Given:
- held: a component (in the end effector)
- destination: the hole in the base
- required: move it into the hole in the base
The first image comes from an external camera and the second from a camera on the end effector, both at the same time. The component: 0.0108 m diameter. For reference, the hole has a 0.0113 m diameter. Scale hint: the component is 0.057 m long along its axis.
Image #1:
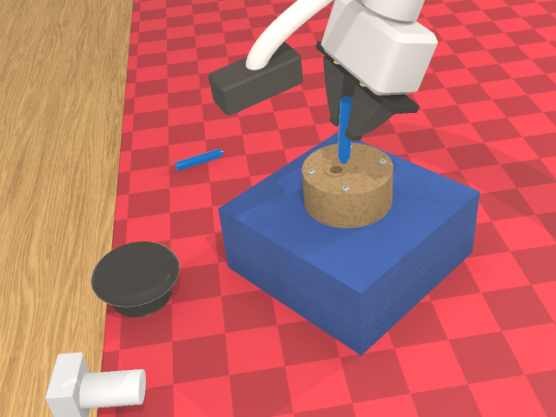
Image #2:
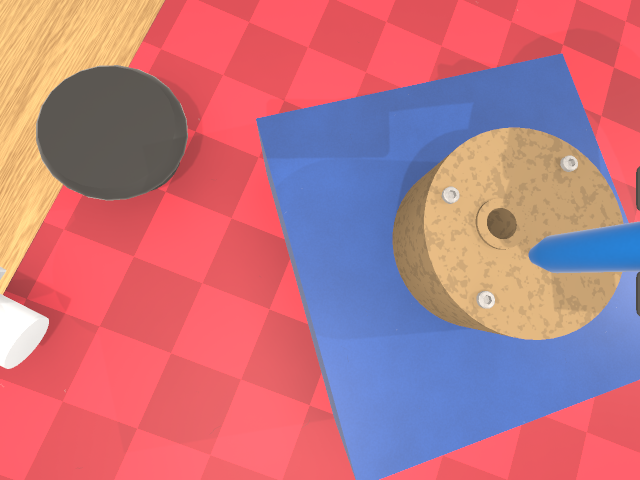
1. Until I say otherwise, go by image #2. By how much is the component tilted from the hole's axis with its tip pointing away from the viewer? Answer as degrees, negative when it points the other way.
-3
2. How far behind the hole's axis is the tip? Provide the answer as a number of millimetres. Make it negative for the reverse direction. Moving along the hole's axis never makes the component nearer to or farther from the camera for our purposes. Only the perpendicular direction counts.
-3
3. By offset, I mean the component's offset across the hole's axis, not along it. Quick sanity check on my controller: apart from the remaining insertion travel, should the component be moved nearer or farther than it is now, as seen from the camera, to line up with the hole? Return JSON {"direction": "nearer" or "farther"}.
{"direction": "farther"}
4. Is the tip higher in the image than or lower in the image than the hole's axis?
lower
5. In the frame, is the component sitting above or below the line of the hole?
Below
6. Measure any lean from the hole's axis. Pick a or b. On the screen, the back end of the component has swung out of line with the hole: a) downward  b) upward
a
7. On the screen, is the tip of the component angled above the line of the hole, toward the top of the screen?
Yes
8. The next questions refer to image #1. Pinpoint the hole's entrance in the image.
(335, 169)
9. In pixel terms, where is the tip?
(343, 162)
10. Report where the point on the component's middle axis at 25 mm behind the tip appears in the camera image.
(345, 136)
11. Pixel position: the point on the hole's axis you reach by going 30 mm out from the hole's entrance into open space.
(334, 139)
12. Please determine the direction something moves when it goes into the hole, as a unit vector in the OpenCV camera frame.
[0.08, 0.79, 0.61]
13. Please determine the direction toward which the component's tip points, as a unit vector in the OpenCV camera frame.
[0.01, 0.79, 0.61]
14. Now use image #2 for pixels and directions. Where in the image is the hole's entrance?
(501, 223)
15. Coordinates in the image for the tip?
(536, 255)
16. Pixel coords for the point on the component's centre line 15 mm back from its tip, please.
(583, 251)
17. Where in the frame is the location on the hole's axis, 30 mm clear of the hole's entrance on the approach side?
(575, 200)
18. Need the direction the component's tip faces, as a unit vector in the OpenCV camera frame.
[-0.16, 0.11, 0.98]
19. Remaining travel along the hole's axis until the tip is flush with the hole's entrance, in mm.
15 mm
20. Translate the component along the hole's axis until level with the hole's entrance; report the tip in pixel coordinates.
(504, 260)
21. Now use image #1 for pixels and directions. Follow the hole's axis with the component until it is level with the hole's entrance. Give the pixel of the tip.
(344, 177)
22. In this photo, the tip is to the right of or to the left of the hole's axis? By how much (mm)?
right, 7 mm
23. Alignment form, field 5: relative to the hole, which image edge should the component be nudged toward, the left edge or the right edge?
Left edge
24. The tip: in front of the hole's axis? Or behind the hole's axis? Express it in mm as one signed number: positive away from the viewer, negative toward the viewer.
-11
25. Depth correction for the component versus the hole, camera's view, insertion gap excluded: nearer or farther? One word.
farther
